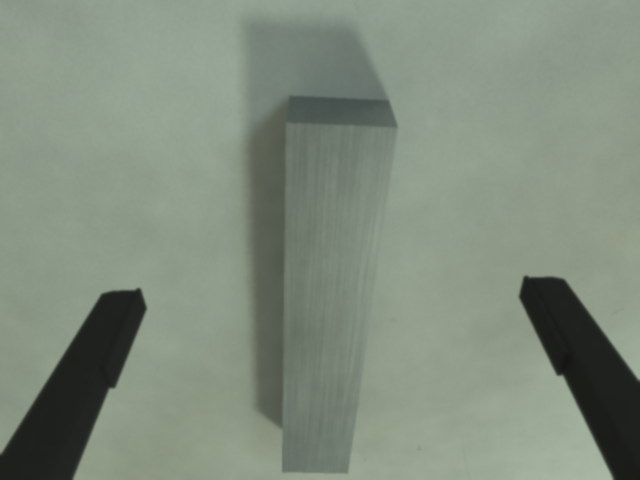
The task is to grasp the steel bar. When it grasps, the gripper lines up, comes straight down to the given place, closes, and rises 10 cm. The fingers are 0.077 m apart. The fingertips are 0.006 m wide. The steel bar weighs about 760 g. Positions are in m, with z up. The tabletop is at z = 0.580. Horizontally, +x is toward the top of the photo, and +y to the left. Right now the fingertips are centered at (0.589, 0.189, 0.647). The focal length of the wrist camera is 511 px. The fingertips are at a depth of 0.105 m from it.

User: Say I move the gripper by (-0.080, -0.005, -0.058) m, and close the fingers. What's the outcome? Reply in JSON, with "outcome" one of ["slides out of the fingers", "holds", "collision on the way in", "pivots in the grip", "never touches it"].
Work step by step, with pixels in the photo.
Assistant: Open fingertips: (239, 354) and (438, 348)
Their height above the table: 0.009 m
Way in: clear.
The fingers overlap it by 0.011 m from their tips.
Width at the pads: 0.028 m
Once gripped, the pads press on it head-on.
Weight: about 760 g
Center of mass: (324, 323), 0.016 m horizontally from the middle of where it's gripped
The pads can hold that.
Answer: {"outcome": "holds"}

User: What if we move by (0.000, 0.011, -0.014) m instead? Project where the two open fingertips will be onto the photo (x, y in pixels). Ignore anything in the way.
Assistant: (114, 257) and (452, 245)

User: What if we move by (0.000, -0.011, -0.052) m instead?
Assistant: (231, 178) and (499, 168)
